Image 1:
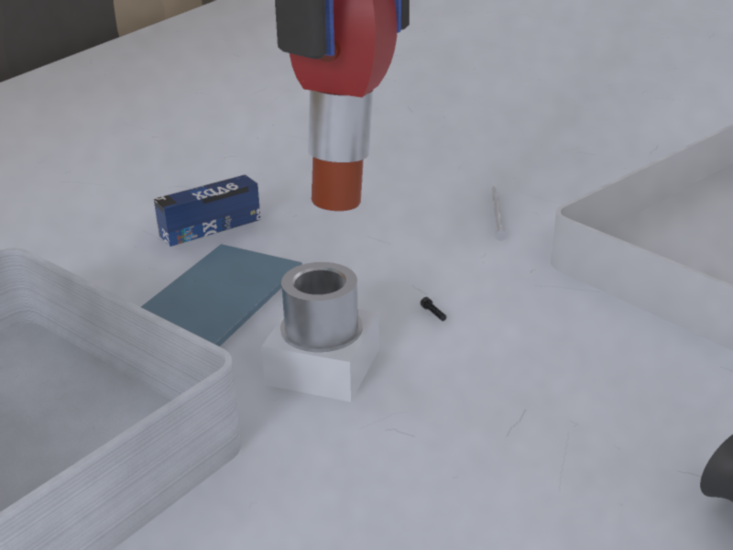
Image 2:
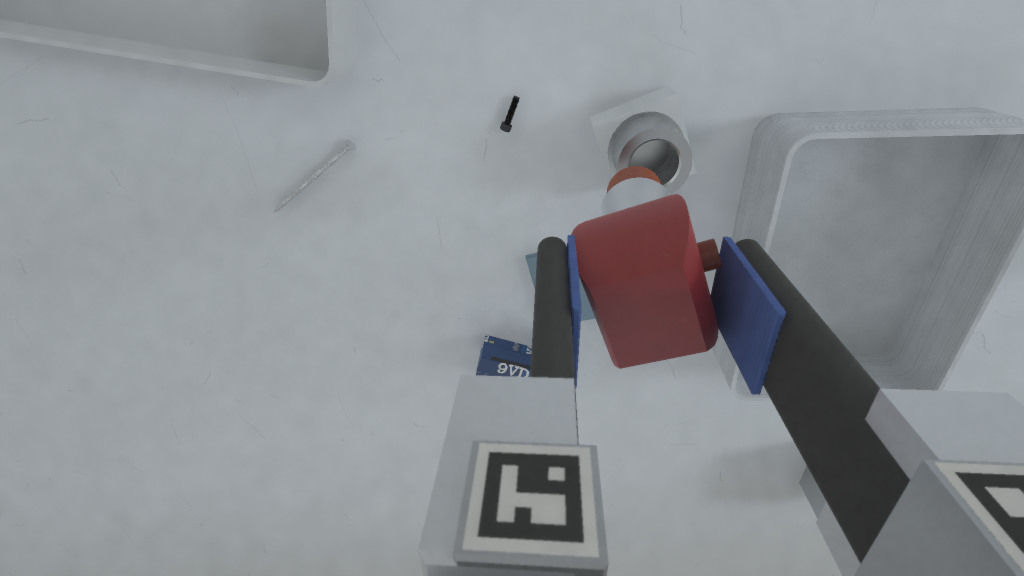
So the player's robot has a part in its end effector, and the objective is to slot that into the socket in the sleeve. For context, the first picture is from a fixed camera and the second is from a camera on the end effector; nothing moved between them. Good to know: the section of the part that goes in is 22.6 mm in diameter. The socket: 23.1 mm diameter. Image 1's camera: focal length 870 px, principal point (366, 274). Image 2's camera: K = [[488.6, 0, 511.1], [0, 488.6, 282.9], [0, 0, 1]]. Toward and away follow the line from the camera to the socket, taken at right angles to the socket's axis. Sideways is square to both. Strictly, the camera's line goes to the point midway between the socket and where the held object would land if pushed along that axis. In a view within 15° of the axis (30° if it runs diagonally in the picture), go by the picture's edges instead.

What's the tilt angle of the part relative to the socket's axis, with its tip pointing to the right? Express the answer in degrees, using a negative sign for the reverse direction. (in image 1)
-4.4
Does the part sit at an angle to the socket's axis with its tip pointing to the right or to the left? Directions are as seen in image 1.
Left
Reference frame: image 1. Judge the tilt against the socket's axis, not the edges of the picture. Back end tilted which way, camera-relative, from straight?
Away from the camera.
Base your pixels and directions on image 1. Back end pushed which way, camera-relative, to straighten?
Toward the camera.
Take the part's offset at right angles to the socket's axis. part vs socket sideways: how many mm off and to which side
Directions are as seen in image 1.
9.1 mm, right
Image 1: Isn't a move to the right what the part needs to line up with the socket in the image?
No
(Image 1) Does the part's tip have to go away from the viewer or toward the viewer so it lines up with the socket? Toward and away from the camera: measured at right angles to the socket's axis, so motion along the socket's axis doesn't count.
Toward
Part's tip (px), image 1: (336, 202)
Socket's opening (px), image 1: (319, 280)
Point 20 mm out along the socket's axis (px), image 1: (317, 242)
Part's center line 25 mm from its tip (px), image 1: (338, 149)
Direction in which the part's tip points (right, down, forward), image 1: [-0.06, 0.90, 0.44]
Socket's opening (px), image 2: (654, 165)
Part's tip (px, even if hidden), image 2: (634, 191)
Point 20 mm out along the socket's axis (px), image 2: (662, 178)
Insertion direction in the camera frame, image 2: [0.07, -0.51, 0.86]
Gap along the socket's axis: 34.3 mm
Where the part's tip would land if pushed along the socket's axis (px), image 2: (623, 167)
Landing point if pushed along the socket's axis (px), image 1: (338, 267)
